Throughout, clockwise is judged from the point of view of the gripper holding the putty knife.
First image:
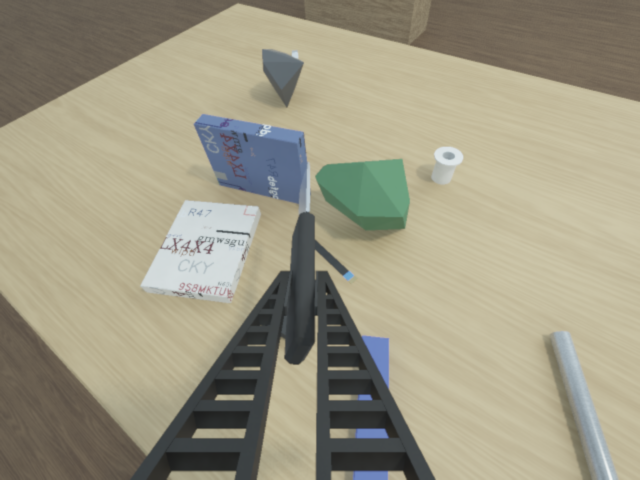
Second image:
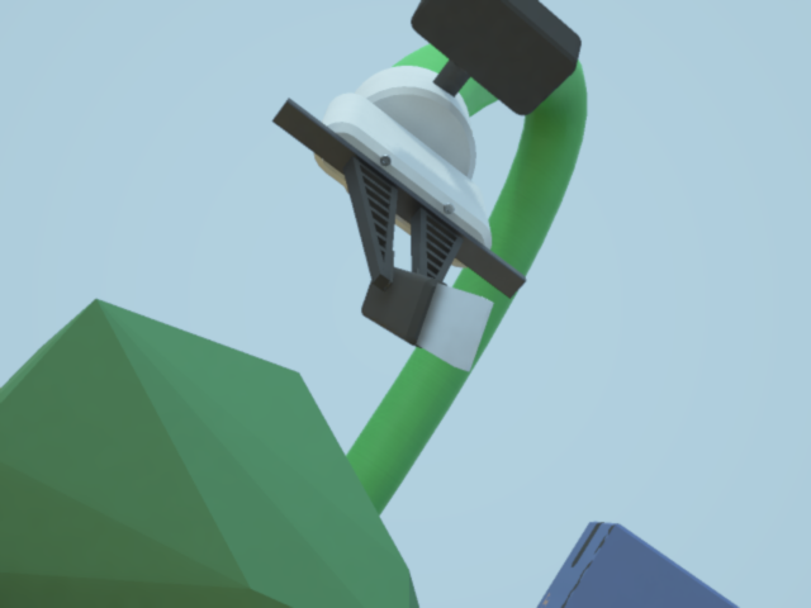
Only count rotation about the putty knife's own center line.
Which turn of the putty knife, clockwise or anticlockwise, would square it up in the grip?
anticlockwise
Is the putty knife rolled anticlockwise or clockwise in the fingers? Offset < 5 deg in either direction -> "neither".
clockwise
